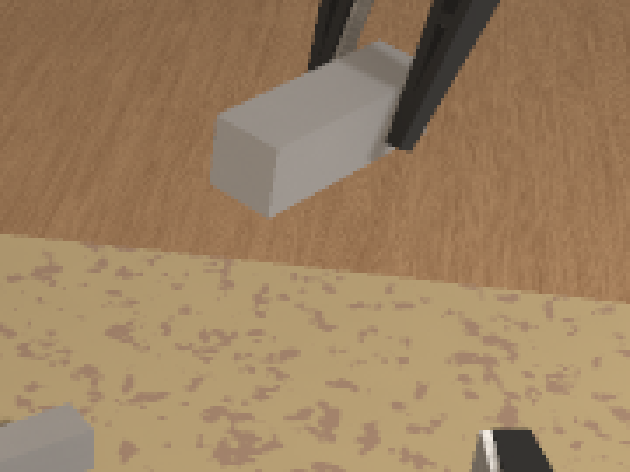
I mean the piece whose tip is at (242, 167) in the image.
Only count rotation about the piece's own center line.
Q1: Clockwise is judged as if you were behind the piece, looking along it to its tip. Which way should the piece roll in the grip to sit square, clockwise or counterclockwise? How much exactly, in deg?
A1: 6° clockwise
